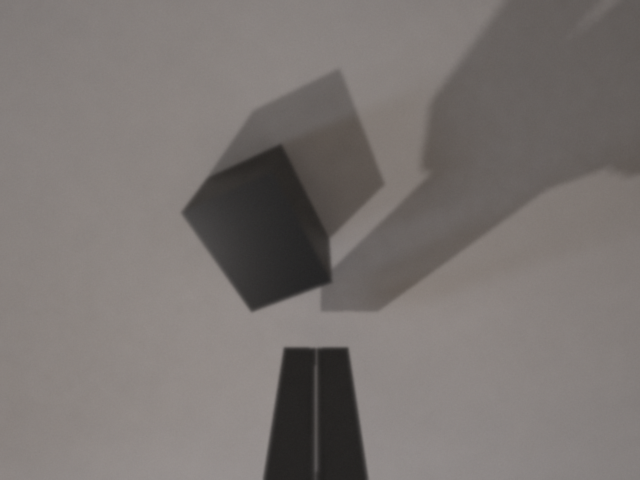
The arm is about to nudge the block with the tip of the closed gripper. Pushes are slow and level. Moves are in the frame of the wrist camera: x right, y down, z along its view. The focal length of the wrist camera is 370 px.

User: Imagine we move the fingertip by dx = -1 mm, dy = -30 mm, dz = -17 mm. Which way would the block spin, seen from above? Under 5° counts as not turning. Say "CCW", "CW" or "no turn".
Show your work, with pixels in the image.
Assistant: The push goes from [316, 362] to [311, 258].
In the image, it goes mostly up.
The center of mass is at [266, 227]. Projected to the push's height, it's at [263, 238].
The push's line passes right of the center of mass.
Pushing up, right of the center of mass, turns it counterclockwise.
Answer: CCW

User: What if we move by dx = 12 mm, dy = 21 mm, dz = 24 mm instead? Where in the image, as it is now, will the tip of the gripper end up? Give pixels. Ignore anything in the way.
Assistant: [353, 402]

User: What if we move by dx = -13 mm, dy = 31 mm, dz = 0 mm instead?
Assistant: [269, 473]

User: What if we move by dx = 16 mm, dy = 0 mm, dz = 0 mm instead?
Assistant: [372, 362]

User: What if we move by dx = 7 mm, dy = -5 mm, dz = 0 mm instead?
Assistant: [342, 343]
